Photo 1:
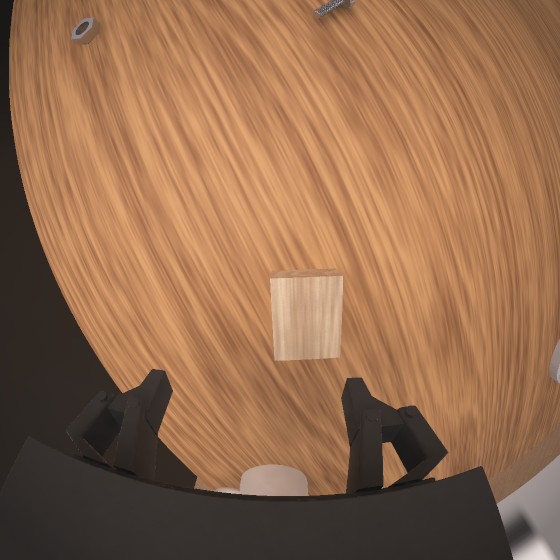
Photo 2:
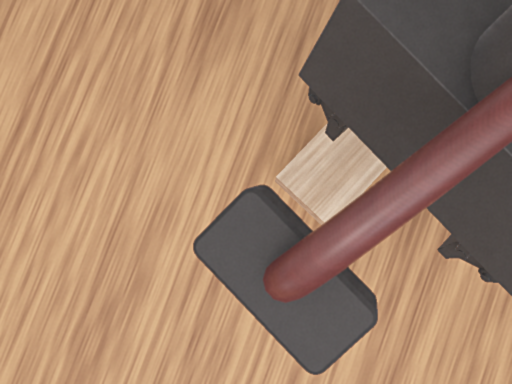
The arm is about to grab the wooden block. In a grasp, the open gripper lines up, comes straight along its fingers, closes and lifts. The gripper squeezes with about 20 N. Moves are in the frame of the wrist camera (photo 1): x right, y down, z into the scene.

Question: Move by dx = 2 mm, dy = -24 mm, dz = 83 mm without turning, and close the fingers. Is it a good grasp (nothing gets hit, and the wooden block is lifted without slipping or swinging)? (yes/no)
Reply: no

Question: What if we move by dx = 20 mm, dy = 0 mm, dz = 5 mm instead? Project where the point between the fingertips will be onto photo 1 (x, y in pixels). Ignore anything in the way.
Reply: [301, 383]

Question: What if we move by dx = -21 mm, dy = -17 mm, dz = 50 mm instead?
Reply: [225, 326]

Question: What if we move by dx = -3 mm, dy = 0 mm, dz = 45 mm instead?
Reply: [256, 357]

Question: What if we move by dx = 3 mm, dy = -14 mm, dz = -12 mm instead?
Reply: [258, 365]

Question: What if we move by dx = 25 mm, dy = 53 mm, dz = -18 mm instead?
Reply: [314, 508]

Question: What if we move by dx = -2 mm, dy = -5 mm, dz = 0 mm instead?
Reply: [248, 377]

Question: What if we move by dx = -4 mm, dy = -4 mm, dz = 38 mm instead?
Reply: [253, 354]
